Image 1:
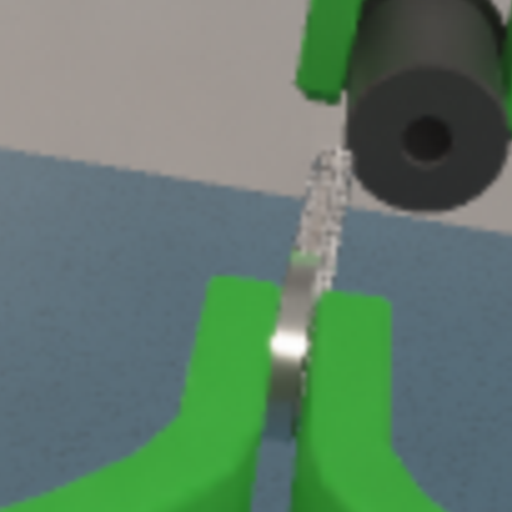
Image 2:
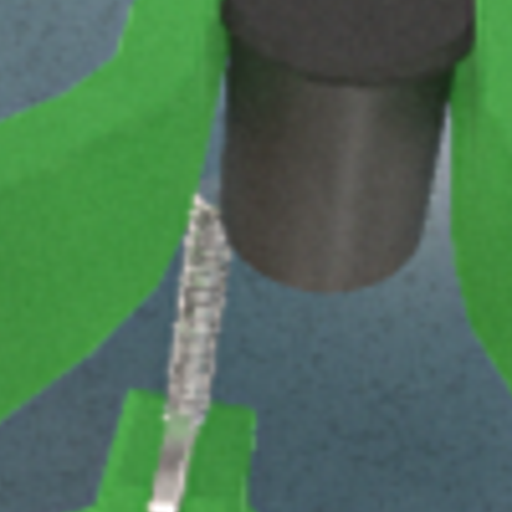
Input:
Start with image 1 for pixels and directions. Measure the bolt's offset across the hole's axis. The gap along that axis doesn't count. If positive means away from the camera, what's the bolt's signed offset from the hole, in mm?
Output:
+1.3 mm
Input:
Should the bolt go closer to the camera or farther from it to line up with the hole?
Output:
Closer
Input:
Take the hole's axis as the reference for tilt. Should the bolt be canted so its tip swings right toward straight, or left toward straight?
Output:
Left
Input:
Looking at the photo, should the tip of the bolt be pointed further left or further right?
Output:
It should be pointed further left.
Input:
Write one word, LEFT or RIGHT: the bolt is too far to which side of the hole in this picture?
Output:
LEFT
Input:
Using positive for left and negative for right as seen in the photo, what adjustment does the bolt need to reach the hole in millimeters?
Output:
-9.0 mm
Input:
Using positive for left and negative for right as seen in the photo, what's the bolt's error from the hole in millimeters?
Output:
+9.0 mm
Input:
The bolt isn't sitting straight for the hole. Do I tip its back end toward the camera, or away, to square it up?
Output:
Away
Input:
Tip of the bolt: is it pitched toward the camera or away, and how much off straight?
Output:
Away, 2°
